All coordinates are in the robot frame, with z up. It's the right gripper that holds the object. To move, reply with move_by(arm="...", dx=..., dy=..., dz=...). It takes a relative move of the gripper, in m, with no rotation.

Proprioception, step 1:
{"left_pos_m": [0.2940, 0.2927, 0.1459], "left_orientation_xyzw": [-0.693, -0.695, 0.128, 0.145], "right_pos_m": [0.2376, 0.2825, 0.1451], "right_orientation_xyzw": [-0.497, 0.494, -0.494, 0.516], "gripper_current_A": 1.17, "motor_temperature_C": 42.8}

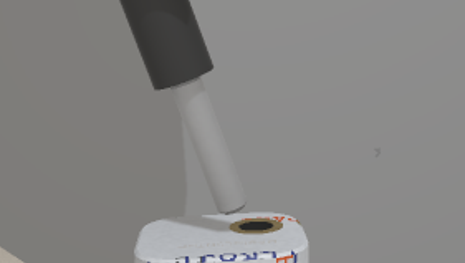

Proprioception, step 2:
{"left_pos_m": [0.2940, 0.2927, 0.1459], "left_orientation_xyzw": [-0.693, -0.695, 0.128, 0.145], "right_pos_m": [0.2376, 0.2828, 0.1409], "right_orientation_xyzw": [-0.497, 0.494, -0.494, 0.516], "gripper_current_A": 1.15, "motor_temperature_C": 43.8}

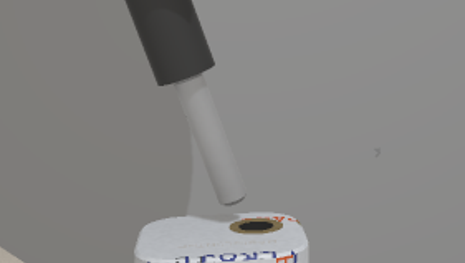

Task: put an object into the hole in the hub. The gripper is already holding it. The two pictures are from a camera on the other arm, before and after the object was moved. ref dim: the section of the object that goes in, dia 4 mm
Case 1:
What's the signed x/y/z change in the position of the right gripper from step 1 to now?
[0.0000, 0.0003, -0.0042]
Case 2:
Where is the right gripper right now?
[0.2376, 0.2828, 0.1409]
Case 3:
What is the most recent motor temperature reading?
43.8 C
